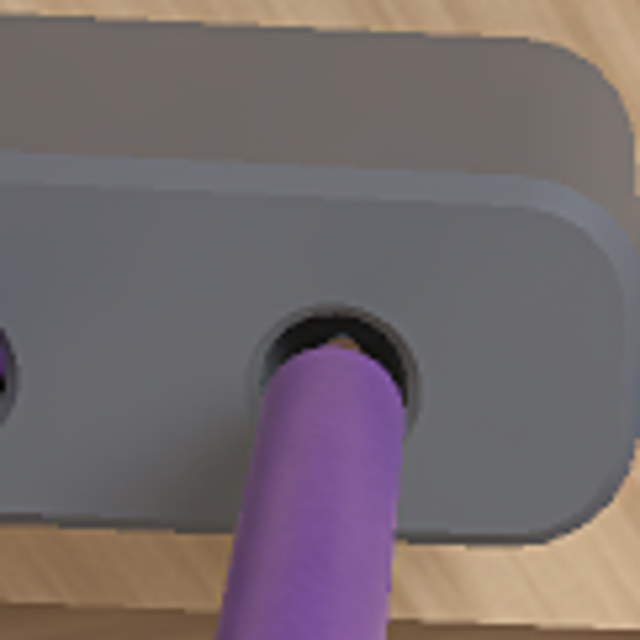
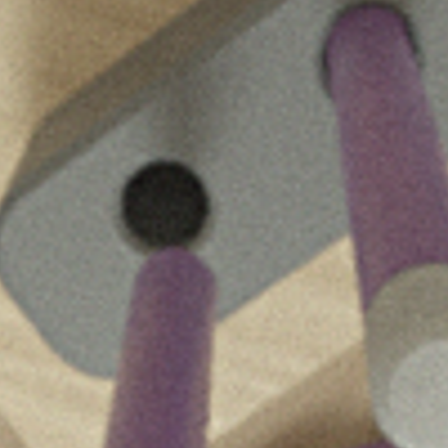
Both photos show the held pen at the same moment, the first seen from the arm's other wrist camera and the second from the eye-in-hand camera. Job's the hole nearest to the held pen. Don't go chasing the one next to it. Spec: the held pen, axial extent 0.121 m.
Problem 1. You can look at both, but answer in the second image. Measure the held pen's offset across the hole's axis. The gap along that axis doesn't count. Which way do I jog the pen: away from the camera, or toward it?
toward
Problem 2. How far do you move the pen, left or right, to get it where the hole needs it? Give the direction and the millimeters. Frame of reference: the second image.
2.4 mm left
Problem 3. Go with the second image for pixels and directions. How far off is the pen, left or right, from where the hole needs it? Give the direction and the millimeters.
2.4 mm right
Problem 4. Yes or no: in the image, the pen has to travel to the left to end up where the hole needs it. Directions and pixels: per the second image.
Yes
